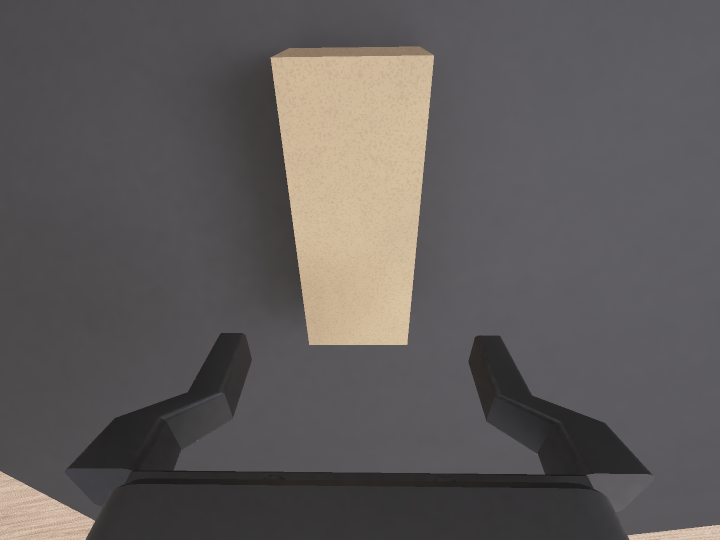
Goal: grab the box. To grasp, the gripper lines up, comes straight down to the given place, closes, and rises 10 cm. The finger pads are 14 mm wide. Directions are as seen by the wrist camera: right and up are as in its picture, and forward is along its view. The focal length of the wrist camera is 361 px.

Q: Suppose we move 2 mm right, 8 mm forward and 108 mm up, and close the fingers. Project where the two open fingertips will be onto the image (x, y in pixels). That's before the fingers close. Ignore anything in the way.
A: [261, 42] and [470, 43]

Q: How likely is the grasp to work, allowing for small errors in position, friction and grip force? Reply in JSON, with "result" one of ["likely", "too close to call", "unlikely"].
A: {"result": "too close to call"}
